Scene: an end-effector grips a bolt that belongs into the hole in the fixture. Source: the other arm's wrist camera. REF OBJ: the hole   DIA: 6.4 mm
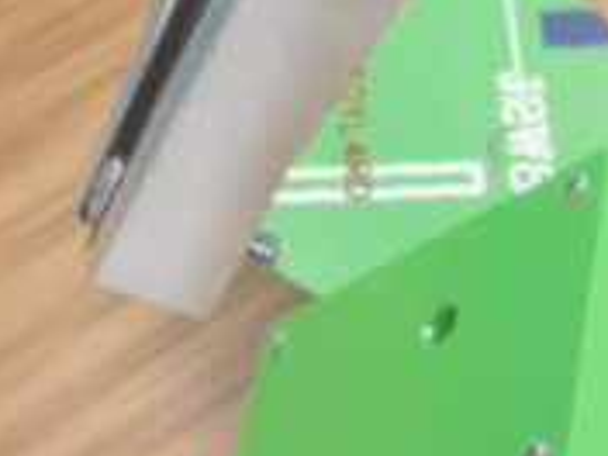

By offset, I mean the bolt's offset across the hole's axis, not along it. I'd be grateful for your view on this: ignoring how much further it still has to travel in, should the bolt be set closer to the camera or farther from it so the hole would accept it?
farther
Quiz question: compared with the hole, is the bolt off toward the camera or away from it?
Toward it
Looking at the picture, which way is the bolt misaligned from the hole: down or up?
Down
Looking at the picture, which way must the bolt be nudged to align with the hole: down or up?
Up
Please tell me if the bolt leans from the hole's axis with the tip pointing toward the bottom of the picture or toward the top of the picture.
Up
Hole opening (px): (440, 325)
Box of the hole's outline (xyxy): [426, 305, 453, 344]
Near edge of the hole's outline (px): (449, 329)
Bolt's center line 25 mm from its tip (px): (103, 190)
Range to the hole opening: 22.7 cm
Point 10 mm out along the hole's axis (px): (385, 297)
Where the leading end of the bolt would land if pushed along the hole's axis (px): (454, 345)
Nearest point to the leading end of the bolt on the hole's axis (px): (264, 235)
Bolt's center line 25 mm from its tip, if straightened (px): (113, 172)
